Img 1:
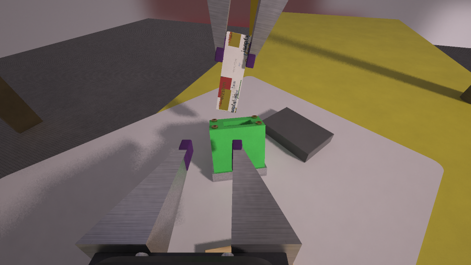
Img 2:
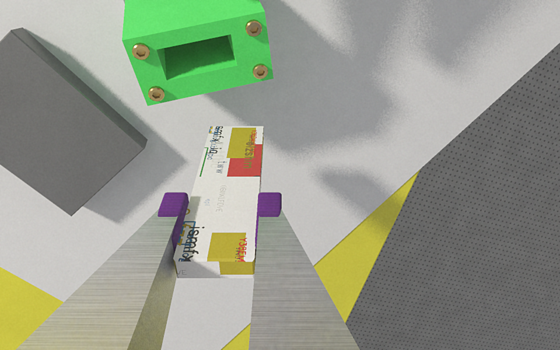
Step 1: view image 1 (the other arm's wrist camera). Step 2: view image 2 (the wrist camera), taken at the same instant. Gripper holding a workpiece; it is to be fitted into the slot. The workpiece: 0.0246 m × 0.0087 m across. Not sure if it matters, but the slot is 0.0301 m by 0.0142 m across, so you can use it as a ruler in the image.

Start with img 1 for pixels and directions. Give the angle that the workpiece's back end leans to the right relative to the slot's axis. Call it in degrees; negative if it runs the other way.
+12.9
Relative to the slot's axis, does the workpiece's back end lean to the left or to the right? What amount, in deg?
12.9° right
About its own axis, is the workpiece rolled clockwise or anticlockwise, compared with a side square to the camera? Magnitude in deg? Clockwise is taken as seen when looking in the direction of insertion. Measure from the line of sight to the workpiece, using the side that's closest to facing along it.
1.4° anticlockwise
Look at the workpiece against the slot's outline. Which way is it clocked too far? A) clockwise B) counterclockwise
A
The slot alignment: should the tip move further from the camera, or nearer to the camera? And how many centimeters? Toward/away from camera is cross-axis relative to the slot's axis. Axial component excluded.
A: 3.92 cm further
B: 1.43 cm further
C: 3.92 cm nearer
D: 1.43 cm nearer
C
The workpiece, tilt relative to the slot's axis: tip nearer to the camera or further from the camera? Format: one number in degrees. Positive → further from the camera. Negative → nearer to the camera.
+8.7
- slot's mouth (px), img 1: (237, 122)
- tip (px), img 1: (226, 110)
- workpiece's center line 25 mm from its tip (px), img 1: (229, 91)
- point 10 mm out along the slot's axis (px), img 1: (237, 113)
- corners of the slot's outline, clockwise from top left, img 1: (223, 121), (250, 119), (253, 123), (224, 126)
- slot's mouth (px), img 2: (198, 57)
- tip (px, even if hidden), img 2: (237, 133)
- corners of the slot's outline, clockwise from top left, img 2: (156, 49), (230, 34), (237, 65), (166, 80)
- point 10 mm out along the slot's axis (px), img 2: (200, 69)
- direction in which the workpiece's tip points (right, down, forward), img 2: [0.00, -0.57, 0.82]
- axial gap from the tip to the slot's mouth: 0.33 cm
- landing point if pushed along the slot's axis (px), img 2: (236, 129)
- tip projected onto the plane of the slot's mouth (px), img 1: (226, 112)
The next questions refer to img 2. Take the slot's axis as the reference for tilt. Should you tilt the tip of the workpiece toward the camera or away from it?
toward
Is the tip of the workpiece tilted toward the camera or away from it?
away
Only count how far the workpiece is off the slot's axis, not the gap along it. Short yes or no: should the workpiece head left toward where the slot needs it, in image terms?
Yes
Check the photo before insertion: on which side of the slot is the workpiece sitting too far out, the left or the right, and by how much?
The right, 9.2 mm
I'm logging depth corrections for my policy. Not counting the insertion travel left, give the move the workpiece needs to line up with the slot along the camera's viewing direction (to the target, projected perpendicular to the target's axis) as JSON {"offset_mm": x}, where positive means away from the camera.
{"offset_mm": -40.1}
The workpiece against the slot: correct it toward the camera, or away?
toward the camera
